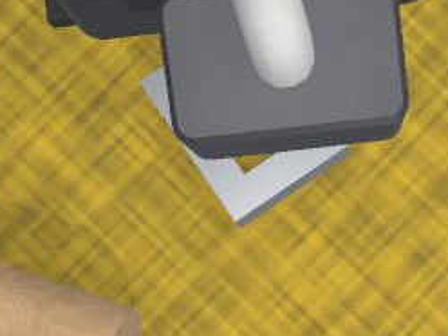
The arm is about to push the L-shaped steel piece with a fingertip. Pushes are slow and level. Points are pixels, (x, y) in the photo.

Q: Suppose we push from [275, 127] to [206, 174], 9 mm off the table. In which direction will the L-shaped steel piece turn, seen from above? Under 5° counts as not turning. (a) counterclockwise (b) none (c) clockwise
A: b
